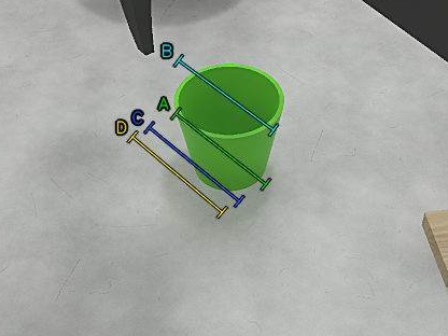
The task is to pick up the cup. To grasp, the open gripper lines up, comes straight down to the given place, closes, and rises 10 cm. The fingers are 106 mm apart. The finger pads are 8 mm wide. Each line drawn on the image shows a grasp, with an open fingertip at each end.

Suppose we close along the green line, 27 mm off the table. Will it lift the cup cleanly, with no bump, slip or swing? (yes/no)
yes
